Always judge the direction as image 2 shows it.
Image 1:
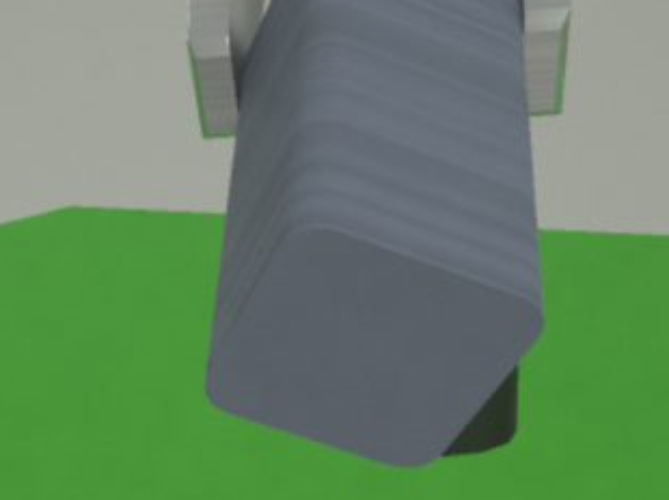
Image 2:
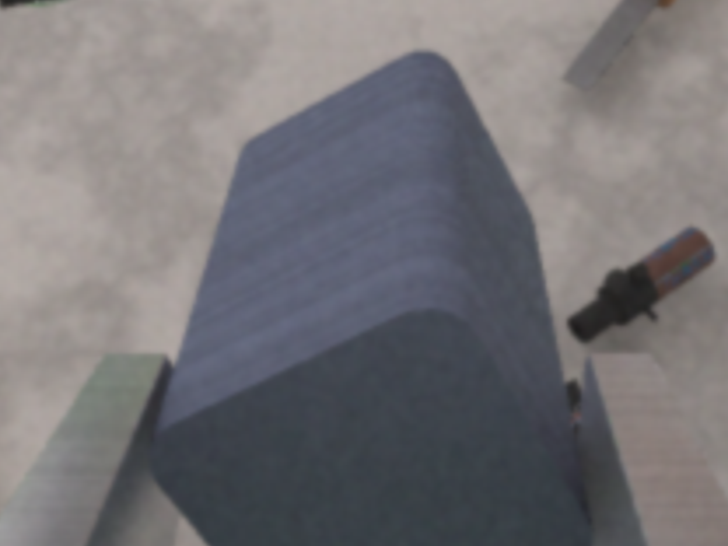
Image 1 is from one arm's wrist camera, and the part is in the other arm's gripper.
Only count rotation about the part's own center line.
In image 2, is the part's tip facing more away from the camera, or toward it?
Away
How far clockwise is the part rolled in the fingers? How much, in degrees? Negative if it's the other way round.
-29
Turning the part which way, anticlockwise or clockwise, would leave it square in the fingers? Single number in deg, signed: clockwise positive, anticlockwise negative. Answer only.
29
